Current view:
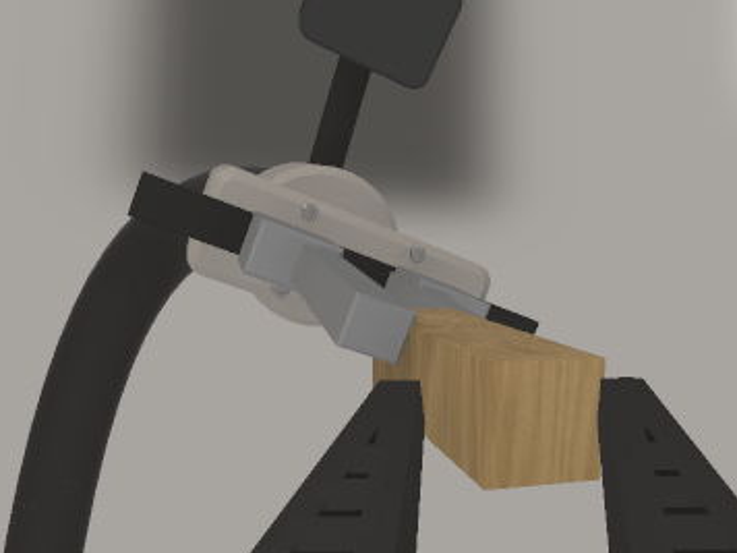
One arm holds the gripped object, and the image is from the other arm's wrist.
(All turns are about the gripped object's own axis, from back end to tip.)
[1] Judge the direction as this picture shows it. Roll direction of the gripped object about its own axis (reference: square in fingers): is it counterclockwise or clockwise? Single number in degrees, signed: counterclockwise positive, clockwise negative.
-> 20
